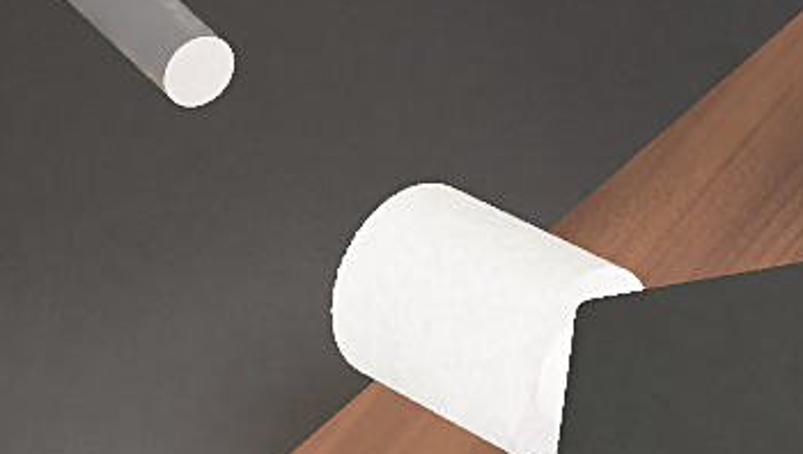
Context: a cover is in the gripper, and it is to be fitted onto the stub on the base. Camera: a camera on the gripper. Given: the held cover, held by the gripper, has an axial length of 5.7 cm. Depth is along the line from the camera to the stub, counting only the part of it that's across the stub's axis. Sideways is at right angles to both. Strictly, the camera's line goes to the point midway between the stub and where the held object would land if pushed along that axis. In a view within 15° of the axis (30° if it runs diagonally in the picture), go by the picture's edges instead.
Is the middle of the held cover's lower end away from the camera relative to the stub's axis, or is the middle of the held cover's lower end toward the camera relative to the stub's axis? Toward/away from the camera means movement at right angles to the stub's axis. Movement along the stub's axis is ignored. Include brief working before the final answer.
Leading end at (405, 279), stub at (199, 71)
Gap along the axis ≈ 21.8 mm
Pushed straight on, it lands at (205, 93)
Its miss has a component of 19.0 px away from the camera
Scale that way ≈ 11.9 px/mm
Offset = 19.0 / 11.9 = 1.6 mm
So: away
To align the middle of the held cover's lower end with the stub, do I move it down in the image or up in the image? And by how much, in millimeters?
up, 0.7 mm
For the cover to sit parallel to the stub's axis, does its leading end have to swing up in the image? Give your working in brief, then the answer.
Leading end at (405, 279)
10 mm back along its center line: (529, 342)
If it were straight, that would be at (508, 374)
The difference has a component of 38.0 px up in the image
At about 17.29 px/mm, that's 38.0 / 17.29 = 2.2 mm
Its tail end leans asin(2.2 / 10) = 13° that way, so its leading end points down in the image
So: yes
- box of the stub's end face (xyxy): [164, 36, 233, 106]
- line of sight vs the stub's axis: 44 degrees
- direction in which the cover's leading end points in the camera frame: [-0.80, -0.42, 0.43]
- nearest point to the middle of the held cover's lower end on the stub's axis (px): (401, 258)
